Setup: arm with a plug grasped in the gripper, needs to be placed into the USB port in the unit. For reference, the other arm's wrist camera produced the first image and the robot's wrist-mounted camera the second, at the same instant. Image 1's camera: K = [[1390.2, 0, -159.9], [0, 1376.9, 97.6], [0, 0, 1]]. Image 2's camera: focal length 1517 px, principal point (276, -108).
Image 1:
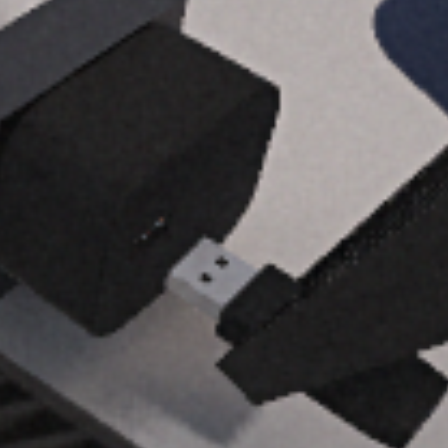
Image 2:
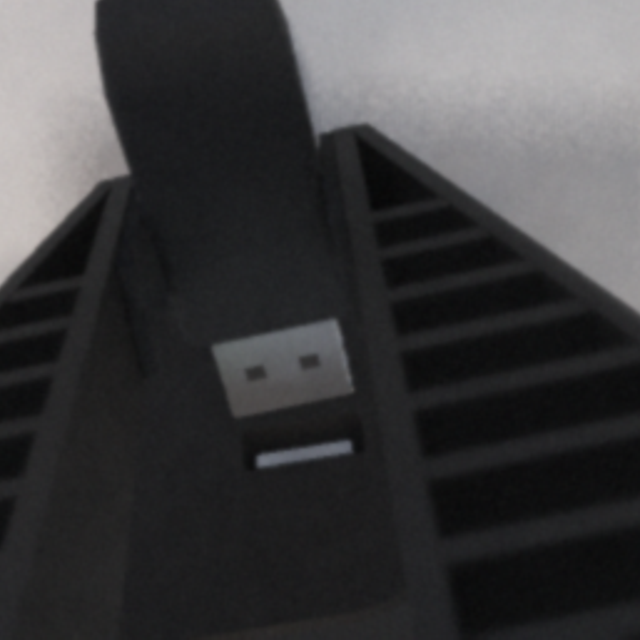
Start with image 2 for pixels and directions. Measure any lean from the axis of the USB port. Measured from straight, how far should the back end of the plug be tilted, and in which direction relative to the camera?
2°, toward the camera
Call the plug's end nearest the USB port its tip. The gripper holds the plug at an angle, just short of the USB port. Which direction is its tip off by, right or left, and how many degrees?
Right, 3 degrees
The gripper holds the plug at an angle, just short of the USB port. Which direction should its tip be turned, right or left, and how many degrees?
Left, 3 degrees
